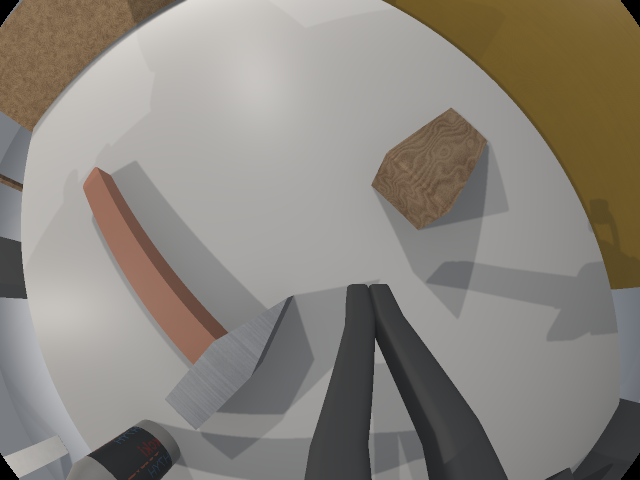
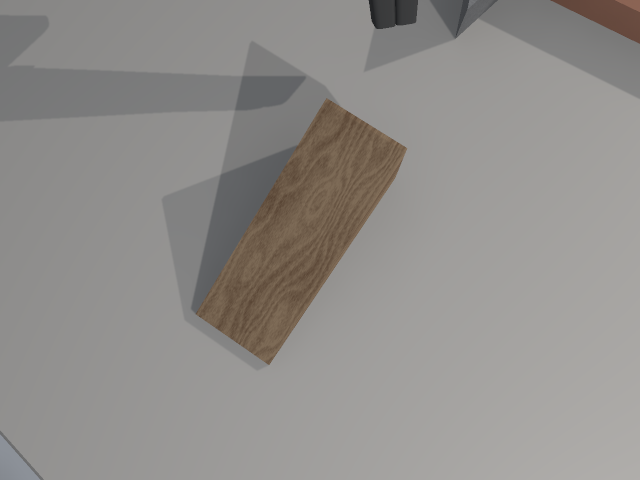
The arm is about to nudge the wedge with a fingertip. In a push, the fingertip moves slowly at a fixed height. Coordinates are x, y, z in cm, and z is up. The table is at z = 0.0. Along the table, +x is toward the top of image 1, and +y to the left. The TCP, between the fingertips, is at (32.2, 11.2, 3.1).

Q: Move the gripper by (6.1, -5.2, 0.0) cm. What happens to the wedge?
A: It slides, and turns counterclockwise by about 15° (seen from above).

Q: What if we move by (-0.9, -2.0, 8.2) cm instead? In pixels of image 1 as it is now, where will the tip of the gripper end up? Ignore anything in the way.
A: (543, 349)

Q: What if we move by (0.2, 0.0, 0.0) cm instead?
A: (367, 290)

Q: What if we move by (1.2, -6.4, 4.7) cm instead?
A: (539, 254)

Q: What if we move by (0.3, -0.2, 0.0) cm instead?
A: (370, 287)

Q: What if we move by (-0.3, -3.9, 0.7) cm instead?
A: (447, 297)

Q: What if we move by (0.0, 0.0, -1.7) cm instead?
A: (361, 293)
